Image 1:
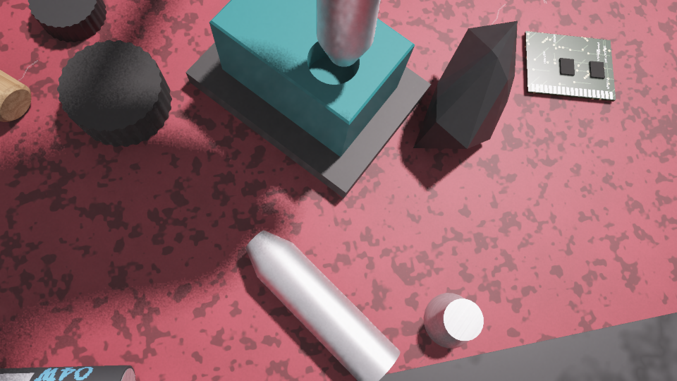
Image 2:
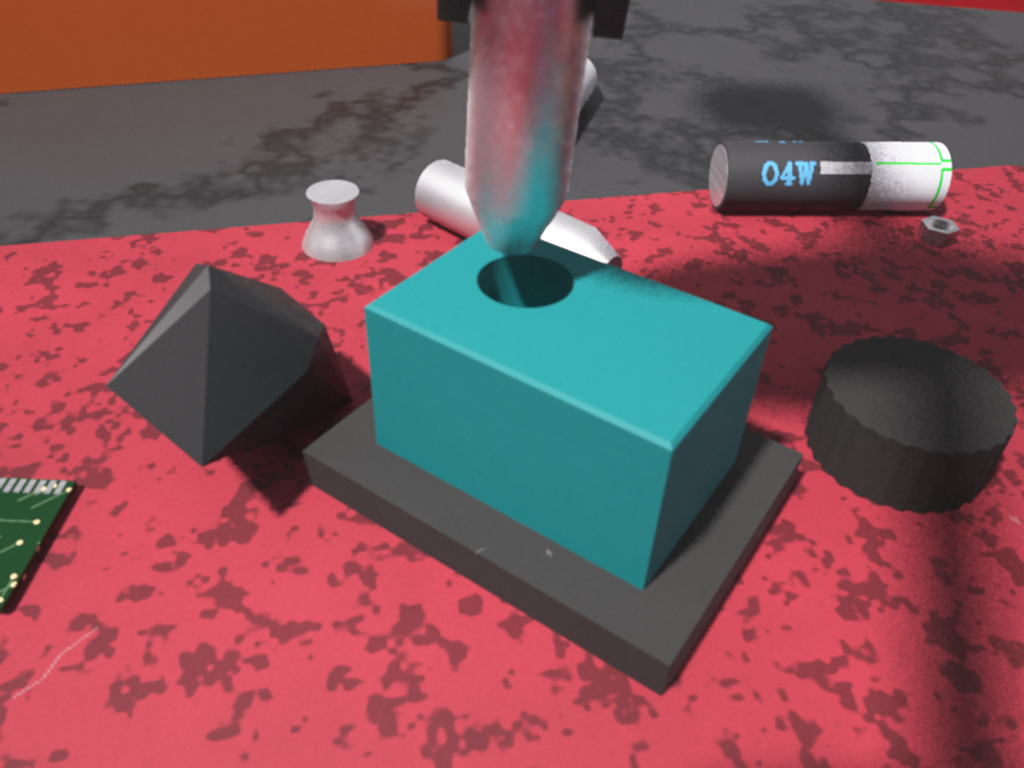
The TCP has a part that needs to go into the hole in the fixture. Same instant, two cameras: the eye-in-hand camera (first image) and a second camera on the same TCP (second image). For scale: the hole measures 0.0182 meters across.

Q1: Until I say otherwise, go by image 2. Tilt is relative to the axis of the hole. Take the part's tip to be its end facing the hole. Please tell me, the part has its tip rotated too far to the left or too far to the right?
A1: Too far to the left.

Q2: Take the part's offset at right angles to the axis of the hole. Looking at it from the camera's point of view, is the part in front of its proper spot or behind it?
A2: behind

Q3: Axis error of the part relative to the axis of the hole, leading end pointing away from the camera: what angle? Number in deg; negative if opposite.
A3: 5

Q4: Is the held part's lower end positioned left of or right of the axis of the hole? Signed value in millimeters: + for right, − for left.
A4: -2.9

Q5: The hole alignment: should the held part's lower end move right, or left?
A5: right
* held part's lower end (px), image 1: (343, 54)
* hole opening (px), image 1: (333, 60)
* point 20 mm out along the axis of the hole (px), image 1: (338, 27)
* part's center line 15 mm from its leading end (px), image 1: (346, 24)
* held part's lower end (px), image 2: (511, 239)
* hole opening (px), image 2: (525, 280)
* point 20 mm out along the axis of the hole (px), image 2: (530, 181)
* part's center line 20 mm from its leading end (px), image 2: (520, 139)
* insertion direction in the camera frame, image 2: [-0.03, 0.77, 0.64]
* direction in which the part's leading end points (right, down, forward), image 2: [-0.08, 0.71, 0.70]
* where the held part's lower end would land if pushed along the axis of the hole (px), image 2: (510, 274)
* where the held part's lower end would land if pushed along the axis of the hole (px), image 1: (341, 65)

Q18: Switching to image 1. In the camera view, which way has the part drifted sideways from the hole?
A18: To the right

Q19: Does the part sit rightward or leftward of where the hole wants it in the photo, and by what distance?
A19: Rightward, 3.0 mm
